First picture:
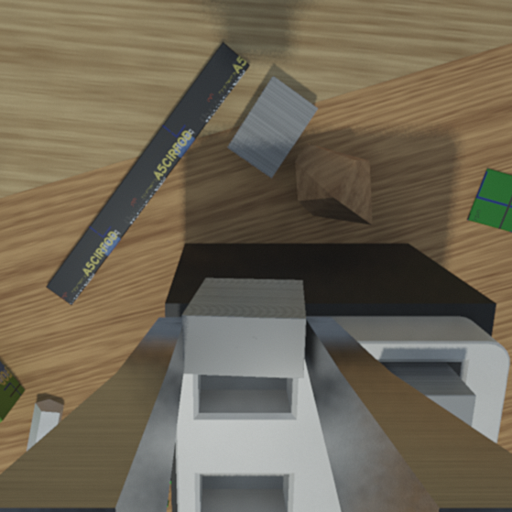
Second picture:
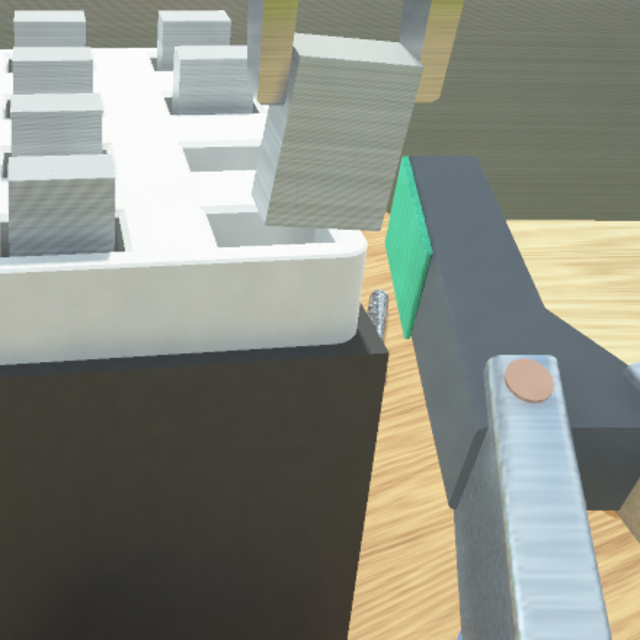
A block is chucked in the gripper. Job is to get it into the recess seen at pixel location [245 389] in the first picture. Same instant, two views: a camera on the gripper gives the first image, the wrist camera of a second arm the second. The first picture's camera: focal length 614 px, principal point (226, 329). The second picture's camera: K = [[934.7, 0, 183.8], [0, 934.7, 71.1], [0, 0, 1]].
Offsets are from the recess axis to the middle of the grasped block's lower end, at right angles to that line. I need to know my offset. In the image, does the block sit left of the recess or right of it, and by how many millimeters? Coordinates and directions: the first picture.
Right of it, 5.2 mm
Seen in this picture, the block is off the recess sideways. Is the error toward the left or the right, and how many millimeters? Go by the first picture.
Toward the right, 5.2 mm
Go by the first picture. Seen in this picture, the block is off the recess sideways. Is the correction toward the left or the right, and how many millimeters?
Toward the left, 5.2 mm
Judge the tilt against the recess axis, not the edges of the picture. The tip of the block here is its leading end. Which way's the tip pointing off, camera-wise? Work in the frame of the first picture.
Away from the camera.
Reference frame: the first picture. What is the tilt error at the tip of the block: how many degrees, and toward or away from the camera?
3° away from the camera
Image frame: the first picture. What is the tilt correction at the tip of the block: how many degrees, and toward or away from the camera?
3° toward the camera
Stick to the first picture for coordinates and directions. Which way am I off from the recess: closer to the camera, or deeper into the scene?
Closer to the camera.
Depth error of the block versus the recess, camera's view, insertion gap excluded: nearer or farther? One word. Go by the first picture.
nearer
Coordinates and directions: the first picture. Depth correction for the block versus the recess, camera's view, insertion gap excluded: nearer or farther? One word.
farther
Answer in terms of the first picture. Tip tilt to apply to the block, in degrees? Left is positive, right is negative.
+5°
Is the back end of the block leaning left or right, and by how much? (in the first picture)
Left, 5°
